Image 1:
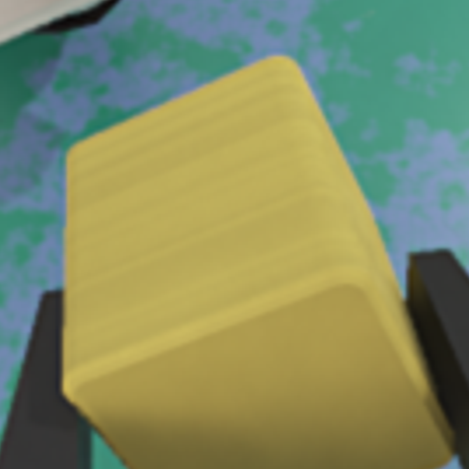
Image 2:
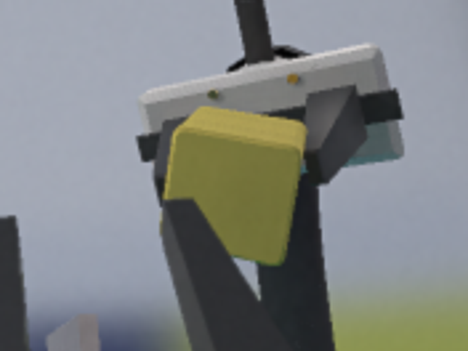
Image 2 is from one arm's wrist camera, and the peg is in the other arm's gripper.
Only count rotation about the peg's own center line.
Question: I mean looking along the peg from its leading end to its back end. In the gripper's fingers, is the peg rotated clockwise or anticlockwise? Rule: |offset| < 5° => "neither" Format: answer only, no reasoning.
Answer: Clockwise
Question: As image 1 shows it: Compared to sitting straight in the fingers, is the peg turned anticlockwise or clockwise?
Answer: Anticlockwise
